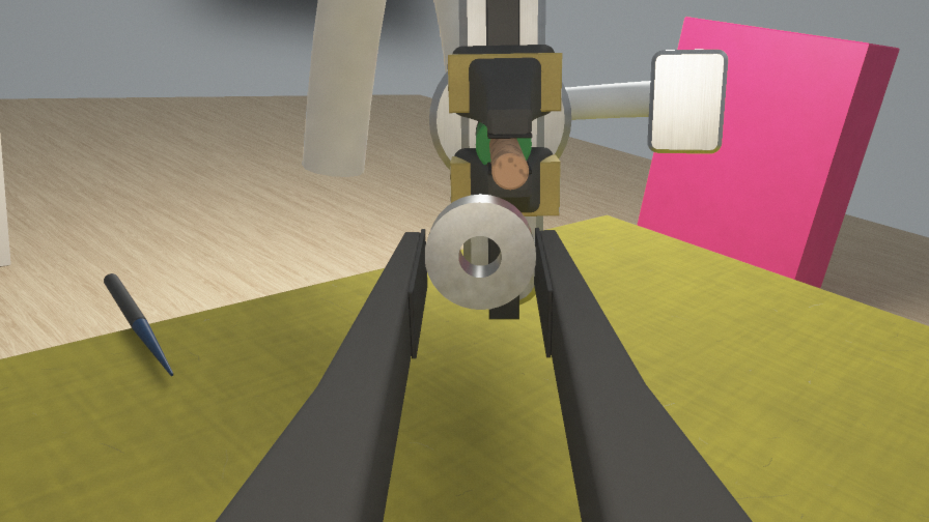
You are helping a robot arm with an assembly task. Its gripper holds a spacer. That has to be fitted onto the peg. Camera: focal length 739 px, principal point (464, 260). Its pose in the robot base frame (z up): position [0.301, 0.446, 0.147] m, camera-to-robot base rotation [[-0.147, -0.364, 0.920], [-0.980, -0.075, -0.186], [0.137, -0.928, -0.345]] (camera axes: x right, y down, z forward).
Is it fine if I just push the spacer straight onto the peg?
No. Shift the spacer 6.4 mm right and 15.7 mm toward the top of the picture. Then slide it straight on.
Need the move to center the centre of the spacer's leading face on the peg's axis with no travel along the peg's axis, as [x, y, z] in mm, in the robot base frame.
[0.5, -4.3, 16.4]
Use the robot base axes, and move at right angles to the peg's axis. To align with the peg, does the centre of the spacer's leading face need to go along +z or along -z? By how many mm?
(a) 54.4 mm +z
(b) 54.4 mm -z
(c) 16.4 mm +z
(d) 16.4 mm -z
c
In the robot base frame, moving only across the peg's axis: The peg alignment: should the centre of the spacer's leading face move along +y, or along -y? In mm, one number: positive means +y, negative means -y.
-4.3
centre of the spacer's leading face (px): (480, 246)
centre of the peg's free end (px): (510, 172)
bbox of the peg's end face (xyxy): [494, 156, 526, 187]
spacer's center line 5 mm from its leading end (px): (480, 251)
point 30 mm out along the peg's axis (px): (517, 198)
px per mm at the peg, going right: 4.6
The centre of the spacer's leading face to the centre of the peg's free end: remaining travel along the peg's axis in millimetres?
Unclear when looking along the axis: about 0 to 14 mm. A side view would help.
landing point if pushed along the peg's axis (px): (480, 241)
